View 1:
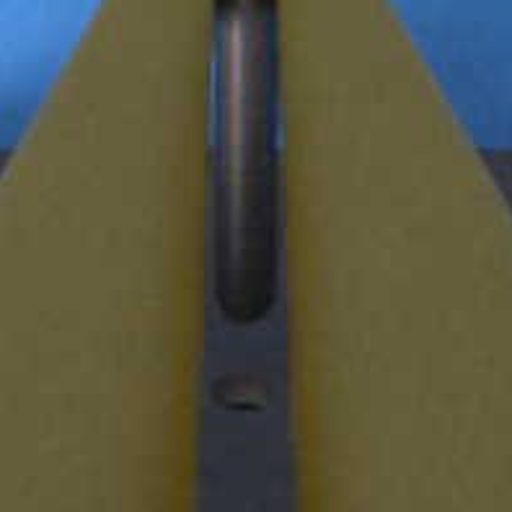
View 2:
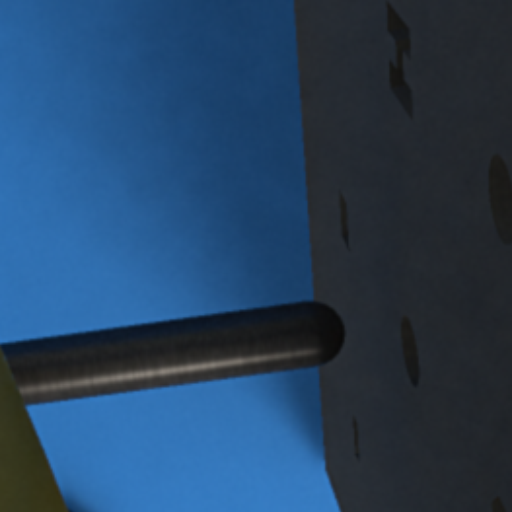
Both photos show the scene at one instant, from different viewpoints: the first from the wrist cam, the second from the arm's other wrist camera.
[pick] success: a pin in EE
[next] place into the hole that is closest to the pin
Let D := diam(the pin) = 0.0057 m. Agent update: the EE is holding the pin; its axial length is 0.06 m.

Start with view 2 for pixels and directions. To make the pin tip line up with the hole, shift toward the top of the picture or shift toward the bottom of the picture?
Down
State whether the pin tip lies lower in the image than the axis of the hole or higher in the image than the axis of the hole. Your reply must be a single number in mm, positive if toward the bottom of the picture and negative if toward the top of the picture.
-3
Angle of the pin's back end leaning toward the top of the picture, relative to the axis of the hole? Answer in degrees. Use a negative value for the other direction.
0
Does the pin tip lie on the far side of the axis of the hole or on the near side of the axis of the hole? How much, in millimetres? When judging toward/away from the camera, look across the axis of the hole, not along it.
Far side, 4 mm
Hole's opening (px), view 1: (242, 390)
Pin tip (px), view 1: (245, 319)
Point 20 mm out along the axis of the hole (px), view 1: (242, 186)
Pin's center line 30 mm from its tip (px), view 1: (245, 13)
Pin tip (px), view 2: (343, 329)
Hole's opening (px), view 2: (410, 351)
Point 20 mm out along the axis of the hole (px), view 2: (163, 384)
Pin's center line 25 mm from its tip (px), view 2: (48, 369)
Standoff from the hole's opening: 4 mm
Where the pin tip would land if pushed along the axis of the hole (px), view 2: (396, 322)
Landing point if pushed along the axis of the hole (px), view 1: (245, 361)
